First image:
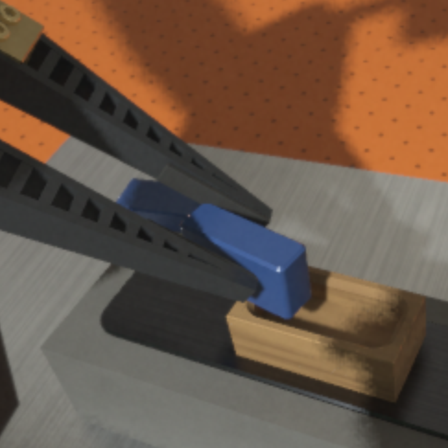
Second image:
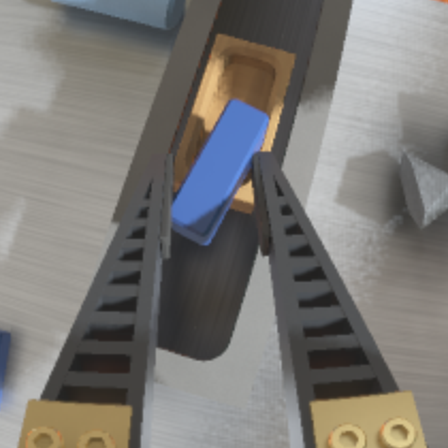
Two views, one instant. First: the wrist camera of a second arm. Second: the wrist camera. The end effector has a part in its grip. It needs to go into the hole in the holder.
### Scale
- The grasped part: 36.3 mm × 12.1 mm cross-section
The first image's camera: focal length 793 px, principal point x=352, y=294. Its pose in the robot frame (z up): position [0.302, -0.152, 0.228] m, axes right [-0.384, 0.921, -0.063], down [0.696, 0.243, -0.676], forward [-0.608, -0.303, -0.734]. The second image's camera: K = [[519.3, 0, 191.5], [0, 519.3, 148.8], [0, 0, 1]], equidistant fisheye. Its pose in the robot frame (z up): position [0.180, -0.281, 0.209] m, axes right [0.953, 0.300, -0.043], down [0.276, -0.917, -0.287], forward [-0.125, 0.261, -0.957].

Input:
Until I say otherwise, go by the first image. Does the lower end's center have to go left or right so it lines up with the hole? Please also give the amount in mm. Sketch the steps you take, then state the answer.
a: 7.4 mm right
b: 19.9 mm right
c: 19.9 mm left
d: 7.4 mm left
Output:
Lower end at x=251, y=284, hole at x=326, y=305
Gap along the axis ≈ 1.9 mm
Pushed straight in, it lands at x=252, y=289
Its miss has a component of 69.4 px left
Scale that way ≈ 3.49 px/mm
Offset = 69.4 / 3.49 = 19.9 mm
Answer: b
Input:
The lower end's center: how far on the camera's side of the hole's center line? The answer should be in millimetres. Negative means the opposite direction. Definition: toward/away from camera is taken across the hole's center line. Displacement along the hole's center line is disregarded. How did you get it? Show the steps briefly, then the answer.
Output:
The first image: lower end at x=251, y=284, hole at x=326, y=305
The second image: lower end at x=218, y=183, hole at x=235, y=113
Let g be the gap along the axis, d the offset away from the first image's camera, and s the offset to the right in the first image
s ≈ -19.9 mm
In the first image it looks 8.8 mm out along the axis: 0.67 g + 0.74 d + 0.05 s = 8.8
In the second image it looks -2.8 mm across the axis (right is positive): -0.92 d - 0.39 s = -2.8
Solving: g = 1.9 mm, d = 11.5 mm
Answer: -11.5
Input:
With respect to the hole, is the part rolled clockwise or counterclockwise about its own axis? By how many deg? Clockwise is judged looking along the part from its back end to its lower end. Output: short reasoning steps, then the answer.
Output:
Across its lower end, its midline runs from x=240, y=295 to x=262, y=273
Matched to the hole, that would run from x=243, y=296 to x=259, y=272
So it's rolled about 11° clockwise
Answer: Clockwise, 11 degrees
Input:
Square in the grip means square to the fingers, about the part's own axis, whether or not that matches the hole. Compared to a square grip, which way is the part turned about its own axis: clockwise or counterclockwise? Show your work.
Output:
Across its lower end, its midline runs from x=240, y=295 to x=262, y=273
Square in the fingers, that would run from x=248, y=297 to x=254, y=272
So it's rolled about 29° clockwise
Answer: Clockwise
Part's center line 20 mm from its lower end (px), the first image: x=241, y=234
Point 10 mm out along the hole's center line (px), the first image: x=323, y=281
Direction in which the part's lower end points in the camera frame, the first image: [0.05, 0.68, 0.73]
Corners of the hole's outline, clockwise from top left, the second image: x=227, y=47, x=279, y=62, x=244, y=185, x=187, y=168
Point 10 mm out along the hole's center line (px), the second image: x=236, y=100
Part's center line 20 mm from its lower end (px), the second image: x=218, y=164
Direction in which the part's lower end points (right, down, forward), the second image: [0.05, 0.30, 0.95]
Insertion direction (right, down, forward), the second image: [0.04, 0.29, 0.96]
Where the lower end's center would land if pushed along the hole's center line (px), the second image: x=218, y=184
